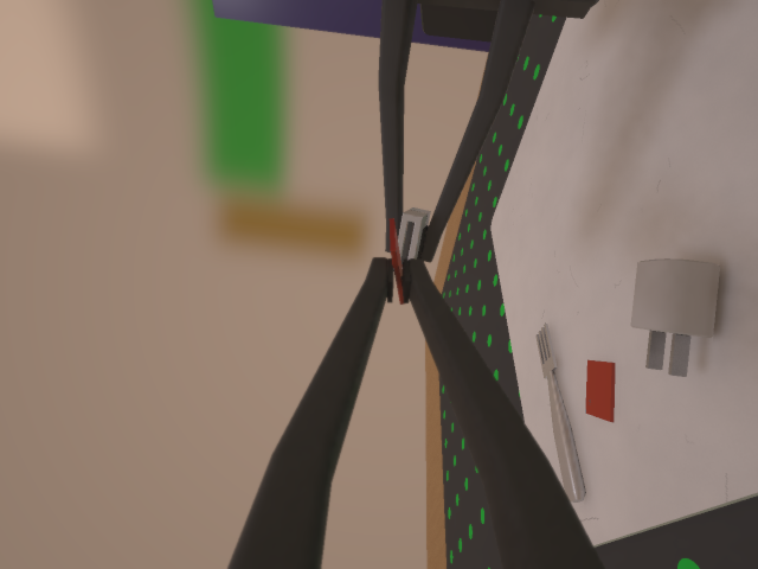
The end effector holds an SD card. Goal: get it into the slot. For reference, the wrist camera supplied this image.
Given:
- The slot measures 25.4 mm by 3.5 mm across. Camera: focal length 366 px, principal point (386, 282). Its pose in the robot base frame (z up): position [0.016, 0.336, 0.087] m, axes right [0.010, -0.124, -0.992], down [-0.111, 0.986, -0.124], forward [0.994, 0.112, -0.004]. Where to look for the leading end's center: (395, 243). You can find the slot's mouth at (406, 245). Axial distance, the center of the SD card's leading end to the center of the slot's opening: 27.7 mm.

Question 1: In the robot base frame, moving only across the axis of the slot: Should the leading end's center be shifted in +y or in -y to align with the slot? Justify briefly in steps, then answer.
Move right ≈ -1.4 mm, along [-0.27, -0.06, -0.96]
Move down in the image ≈ 7.3 mm, along [0.21, 0.97, -0.12]
y: -1.4 × -0.06 + 7.3 × 0.97 = 7.2 mm
So: +y
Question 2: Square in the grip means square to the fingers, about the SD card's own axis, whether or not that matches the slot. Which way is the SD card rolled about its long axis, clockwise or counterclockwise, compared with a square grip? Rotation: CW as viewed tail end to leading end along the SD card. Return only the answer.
counterclockwise
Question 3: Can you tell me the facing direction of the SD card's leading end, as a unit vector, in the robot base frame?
[0.91, -0.41, 0.06]
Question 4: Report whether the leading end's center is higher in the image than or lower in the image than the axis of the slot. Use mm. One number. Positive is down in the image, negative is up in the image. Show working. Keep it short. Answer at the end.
Leading end at (395, 243), slot at (406, 245)
Gap along the axis ≈ 27.7 mm
Pushed straight in, it lands at (409, 231)
Its miss has a component of 13.8 px up in the image
Scale that way ≈ 1.88 px/mm
Offset = 13.8 / 1.88 = 7.3 mm
So: -7.3
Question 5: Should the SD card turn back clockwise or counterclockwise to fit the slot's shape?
clockwise
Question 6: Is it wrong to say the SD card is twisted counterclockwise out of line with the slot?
No
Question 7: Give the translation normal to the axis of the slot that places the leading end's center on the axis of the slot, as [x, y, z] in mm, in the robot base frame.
[1.9, 7.2, 0.5]
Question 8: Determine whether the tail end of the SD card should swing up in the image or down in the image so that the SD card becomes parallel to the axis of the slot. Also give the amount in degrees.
up, 12 deg
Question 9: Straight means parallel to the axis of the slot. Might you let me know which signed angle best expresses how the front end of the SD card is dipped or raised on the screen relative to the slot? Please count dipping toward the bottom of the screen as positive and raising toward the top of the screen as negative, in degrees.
-12°
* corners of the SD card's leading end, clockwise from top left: (389, 218), (394, 217), (402, 265), (397, 266)
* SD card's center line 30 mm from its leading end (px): (398, 276)
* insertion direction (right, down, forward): [0.28, -0.31, 0.91]
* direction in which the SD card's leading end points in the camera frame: [0.00, -0.51, 0.86]
